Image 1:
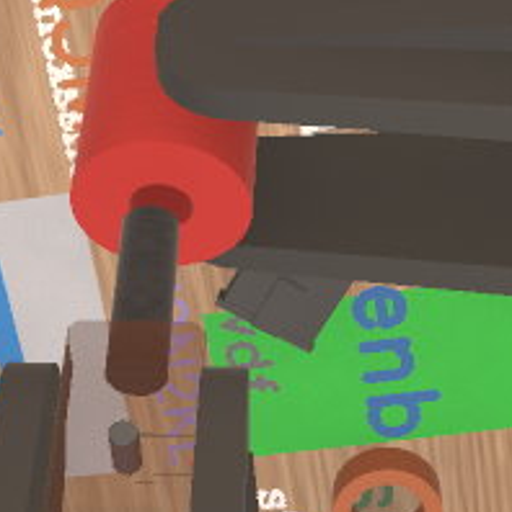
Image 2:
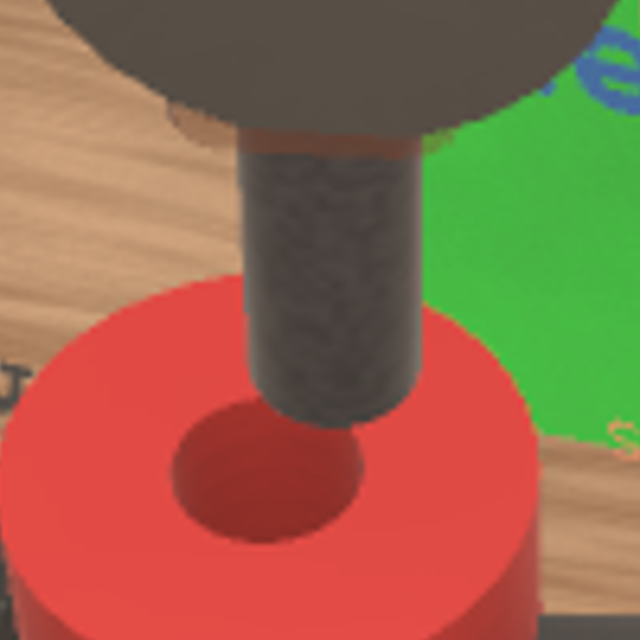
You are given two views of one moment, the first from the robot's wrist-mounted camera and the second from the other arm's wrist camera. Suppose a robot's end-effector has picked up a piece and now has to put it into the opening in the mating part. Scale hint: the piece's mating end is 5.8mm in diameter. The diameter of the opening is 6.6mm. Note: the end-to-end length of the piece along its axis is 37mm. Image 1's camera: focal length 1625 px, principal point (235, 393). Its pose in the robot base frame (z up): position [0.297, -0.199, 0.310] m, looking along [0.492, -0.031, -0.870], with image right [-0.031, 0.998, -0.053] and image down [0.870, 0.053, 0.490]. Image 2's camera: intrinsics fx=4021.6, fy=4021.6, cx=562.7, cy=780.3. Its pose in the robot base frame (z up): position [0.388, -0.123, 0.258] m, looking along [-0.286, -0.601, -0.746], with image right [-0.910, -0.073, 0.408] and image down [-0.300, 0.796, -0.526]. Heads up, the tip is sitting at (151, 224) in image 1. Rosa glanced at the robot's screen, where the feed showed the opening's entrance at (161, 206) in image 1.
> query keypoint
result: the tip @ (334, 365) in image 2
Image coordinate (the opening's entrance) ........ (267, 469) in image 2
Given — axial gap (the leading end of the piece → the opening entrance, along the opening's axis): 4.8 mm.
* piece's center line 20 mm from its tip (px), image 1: (135, 382)
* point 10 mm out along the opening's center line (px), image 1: (152, 281)
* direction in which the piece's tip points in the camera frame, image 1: [0.04, -0.78, 0.62]
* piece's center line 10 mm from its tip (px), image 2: (329, 150)
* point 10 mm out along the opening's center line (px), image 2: (246, 262)
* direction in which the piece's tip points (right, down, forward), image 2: [-0.03, 0.58, 0.81]
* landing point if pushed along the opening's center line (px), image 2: (342, 461)
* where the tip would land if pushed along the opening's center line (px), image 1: (155, 189)
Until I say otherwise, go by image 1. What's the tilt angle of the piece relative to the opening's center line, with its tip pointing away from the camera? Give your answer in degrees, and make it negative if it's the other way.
2
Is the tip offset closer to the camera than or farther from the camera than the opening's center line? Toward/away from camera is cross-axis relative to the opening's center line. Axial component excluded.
closer
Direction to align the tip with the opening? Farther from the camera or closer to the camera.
farther
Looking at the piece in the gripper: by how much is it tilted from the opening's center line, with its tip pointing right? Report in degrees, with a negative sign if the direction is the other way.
-1
